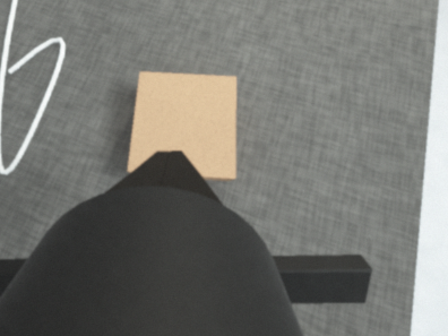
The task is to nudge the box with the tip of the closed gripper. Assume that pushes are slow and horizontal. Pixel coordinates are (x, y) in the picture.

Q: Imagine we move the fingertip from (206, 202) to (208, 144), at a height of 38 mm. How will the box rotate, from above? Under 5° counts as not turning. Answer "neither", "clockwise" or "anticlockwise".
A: anticlockwise
